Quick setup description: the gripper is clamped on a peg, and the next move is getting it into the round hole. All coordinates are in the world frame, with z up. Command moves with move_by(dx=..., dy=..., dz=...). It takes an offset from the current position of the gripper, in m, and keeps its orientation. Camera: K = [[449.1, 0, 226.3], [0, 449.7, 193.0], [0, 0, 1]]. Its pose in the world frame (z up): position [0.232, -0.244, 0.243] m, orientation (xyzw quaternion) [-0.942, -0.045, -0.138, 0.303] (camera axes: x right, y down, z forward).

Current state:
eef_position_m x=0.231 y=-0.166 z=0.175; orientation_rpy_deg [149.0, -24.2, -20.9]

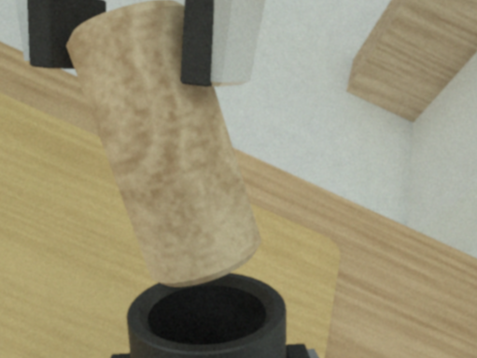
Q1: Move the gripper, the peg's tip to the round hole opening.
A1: move_by(dx=0.002, dy=-0.008, dz=-0.006)
